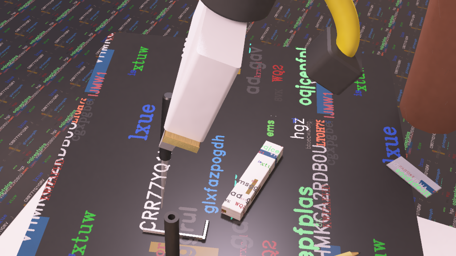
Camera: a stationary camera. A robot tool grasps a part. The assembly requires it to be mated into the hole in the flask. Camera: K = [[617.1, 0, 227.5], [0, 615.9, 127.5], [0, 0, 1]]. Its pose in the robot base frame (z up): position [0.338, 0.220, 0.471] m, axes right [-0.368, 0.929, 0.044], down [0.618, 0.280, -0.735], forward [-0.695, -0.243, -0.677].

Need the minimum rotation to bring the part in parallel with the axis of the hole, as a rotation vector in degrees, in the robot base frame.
[2, 6, 0]
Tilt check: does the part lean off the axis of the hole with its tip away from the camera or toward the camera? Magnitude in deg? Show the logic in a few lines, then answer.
Tip at [161, 208]
50 mm back along its center line: [164, 160]
If it were straight, that would be at [159, 164]
The difference has a component of 3.9 px away from the camera
At about 0.97 px/mm, that's 3.9 / 0.97 = 4.0 mm
Its upper end leans asin(4.0 / 50) = 5° that way, so its tip points toward the camera
Final answer: Toward, 5 degrees
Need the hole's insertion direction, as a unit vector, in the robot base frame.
[0.00, 0.00, -1.00]
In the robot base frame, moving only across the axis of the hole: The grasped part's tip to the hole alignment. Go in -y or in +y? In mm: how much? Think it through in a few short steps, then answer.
Move right ≈ 7.4 mm, along [-0.46, 0.89, 0.00]
Move away from the camera ≈ -7.8 mm, along [-0.89, -0.46, 0.00]
y: 7.4 × 0.89 + -7.8 × -0.46 = 10.2 mm
Final answer: +y, 10.2 mm
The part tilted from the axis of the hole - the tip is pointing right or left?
Left
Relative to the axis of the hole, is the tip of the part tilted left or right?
Left
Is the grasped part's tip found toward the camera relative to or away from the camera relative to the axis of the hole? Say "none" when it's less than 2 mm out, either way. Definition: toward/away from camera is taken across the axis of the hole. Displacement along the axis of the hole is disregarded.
Away
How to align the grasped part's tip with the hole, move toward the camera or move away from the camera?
Toward
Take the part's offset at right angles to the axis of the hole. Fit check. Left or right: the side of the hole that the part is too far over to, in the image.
Left
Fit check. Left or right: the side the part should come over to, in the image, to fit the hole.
Right
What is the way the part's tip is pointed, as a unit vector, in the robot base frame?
[0.11, -0.03, -0.99]
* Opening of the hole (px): [171, 217]
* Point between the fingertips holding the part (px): [167, 141]
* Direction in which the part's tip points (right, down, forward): [-0.11, 0.79, 0.61]
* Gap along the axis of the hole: 2.2 mm
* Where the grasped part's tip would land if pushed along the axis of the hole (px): [161, 209]
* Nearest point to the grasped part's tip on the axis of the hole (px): [171, 215]
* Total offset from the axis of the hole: 10.7 mm
